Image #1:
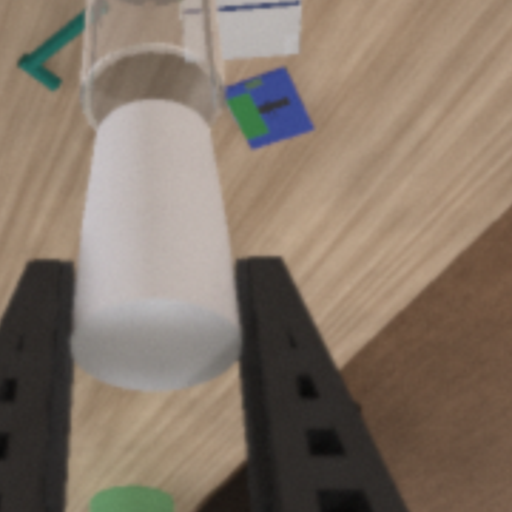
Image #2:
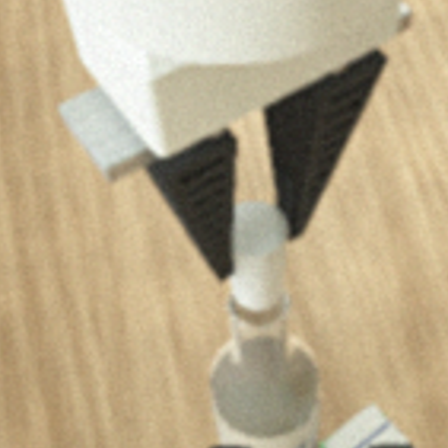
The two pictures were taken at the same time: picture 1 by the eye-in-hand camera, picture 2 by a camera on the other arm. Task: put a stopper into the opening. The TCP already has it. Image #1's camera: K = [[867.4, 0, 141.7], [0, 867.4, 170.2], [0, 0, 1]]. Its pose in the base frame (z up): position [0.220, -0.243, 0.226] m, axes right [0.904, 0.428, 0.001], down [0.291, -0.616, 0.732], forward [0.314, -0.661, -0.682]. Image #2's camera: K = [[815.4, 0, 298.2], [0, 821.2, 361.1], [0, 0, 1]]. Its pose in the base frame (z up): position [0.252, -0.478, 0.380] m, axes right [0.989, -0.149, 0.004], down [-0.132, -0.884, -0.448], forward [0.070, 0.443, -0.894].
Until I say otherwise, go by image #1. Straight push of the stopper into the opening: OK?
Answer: Yes. It's lined up and straight, so slide it straight in.
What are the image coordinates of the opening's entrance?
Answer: (152, 101)
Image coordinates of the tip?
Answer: (153, 142)
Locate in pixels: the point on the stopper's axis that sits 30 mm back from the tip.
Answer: (155, 309)
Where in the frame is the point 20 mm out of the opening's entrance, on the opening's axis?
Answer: (154, 197)
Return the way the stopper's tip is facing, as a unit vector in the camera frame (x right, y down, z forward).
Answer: [0.00, -0.73, 0.68]
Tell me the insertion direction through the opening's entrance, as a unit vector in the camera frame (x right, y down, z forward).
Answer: [0.00, -0.73, 0.68]
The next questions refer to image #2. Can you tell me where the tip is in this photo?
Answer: (258, 288)
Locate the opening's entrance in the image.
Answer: (259, 301)
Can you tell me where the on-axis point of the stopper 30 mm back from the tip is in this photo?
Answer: (254, 238)
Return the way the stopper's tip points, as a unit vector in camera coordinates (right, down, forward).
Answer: [0.00, 0.45, 0.89]
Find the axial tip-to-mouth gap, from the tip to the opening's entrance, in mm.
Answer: 8.9 mm
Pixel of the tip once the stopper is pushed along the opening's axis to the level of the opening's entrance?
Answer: (259, 301)
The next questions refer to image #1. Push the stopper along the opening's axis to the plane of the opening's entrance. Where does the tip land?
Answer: (152, 102)
